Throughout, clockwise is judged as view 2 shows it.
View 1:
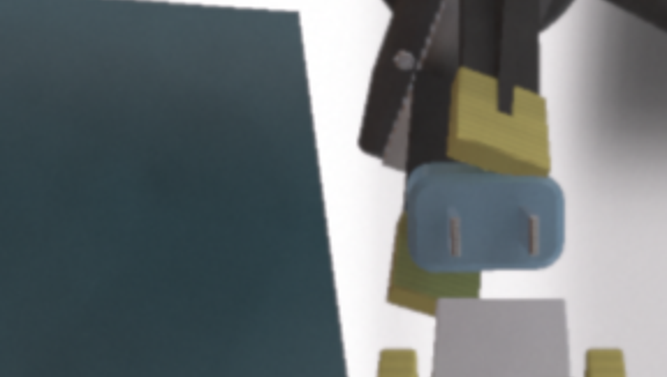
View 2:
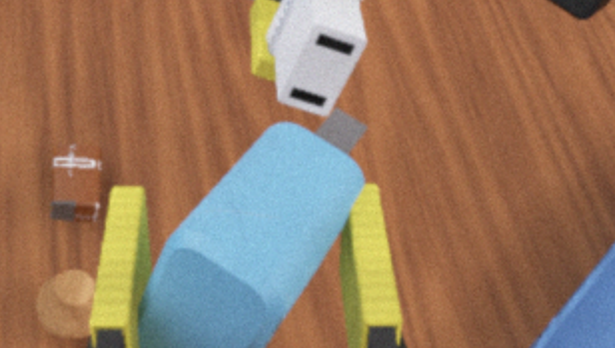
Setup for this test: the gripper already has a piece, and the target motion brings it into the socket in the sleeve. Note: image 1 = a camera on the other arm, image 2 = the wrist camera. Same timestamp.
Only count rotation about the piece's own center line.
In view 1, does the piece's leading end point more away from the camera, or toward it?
Toward
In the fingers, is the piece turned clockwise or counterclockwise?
Clockwise
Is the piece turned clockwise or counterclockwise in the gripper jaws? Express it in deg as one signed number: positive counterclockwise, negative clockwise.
-22
